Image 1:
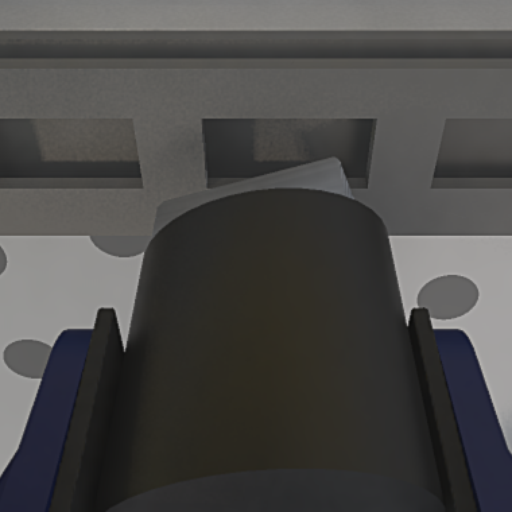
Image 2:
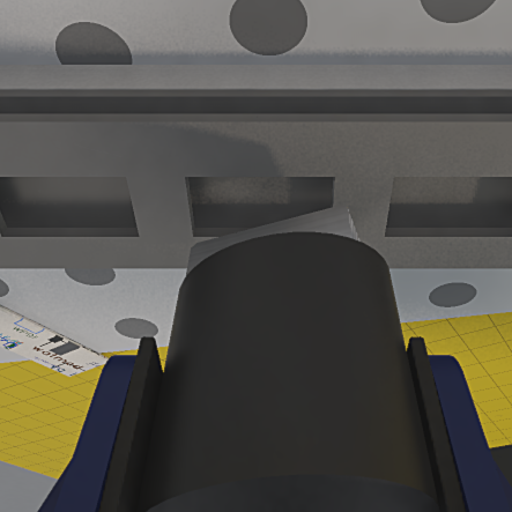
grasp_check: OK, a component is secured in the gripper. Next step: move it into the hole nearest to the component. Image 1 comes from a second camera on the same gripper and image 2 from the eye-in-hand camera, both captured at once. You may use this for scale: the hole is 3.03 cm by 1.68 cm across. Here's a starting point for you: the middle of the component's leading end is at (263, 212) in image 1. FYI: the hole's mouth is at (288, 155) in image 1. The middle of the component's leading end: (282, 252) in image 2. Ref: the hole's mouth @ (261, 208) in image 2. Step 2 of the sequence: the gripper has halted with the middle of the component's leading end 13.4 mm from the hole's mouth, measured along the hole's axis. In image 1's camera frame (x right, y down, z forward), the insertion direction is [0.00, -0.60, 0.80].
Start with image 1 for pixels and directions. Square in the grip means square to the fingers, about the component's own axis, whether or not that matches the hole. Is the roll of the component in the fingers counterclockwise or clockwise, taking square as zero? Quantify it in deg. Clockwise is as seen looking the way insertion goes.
Counterclockwise, 20°
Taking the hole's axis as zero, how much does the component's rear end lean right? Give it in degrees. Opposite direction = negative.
0
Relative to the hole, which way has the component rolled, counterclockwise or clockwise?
Counterclockwise
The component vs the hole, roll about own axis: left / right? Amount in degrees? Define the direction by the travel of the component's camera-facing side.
Left, 20°
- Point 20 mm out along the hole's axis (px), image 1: (292, 241)
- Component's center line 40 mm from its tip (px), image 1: (263, 473)
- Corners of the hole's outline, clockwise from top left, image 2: (184, 177), (335, 177), (330, 236), (193, 236)
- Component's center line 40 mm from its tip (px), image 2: (282, 477)
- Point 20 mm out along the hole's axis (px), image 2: (257, 282)
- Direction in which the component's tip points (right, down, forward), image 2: [0.00, -0.60, 0.80]
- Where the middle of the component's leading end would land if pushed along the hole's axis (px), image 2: (282, 205)
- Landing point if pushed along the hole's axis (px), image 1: (263, 157)
